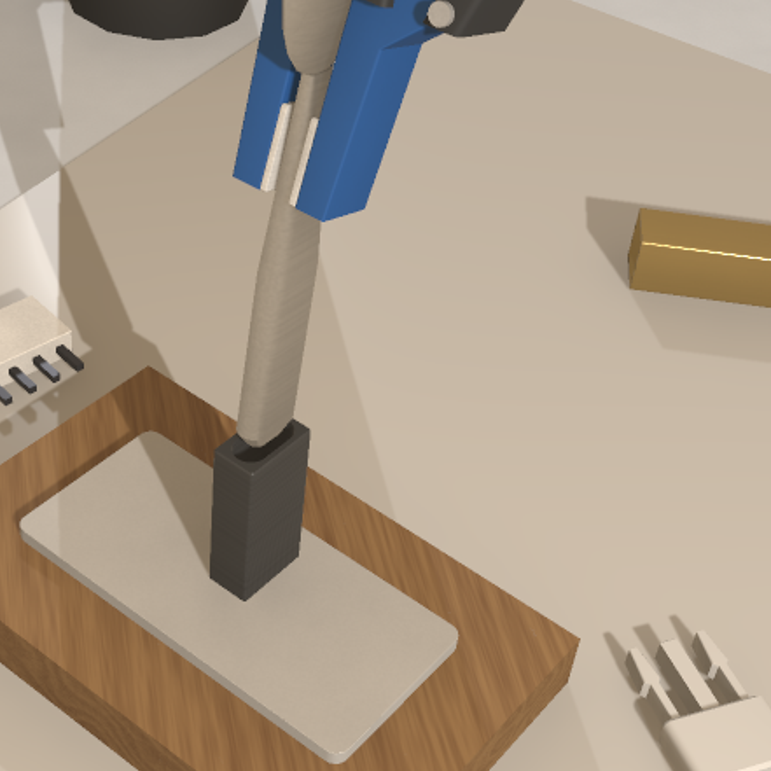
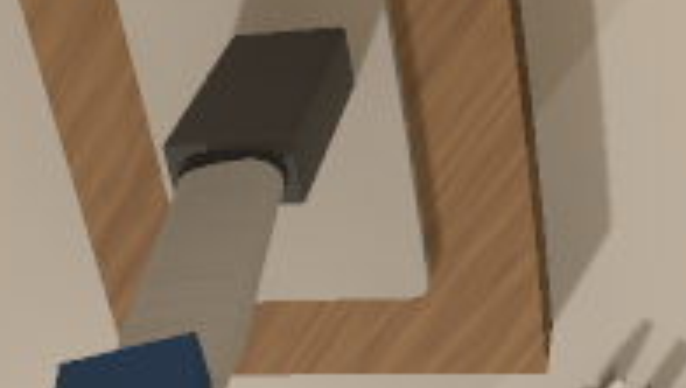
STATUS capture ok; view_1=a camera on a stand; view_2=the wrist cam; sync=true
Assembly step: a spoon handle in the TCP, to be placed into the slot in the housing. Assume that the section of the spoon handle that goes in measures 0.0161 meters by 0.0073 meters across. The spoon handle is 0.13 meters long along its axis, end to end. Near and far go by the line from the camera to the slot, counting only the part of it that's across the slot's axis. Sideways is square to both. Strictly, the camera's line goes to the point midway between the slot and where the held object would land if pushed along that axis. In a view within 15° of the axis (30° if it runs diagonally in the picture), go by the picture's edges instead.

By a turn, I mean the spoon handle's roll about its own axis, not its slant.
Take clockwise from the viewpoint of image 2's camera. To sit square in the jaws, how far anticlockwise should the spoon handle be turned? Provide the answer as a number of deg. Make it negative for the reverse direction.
0
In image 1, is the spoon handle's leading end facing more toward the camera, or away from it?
Away
